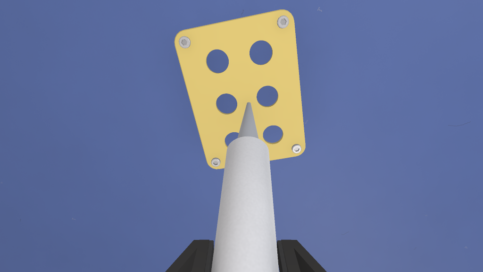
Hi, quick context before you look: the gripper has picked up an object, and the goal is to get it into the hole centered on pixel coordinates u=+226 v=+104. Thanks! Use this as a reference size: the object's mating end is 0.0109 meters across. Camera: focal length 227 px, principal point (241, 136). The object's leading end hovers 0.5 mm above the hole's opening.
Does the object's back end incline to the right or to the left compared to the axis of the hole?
Left
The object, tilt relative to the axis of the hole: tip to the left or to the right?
Right
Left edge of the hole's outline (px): (215, 104)
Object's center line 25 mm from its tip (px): (248, 132)
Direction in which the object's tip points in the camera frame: [0.04, -0.63, 0.78]
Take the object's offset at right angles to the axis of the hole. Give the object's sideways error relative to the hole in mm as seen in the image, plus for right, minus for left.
+11.9 mm
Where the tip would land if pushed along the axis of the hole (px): (248, 103)
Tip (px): (248, 103)
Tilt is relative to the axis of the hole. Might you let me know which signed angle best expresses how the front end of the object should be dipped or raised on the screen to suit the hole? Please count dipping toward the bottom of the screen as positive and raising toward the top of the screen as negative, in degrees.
+16.9°
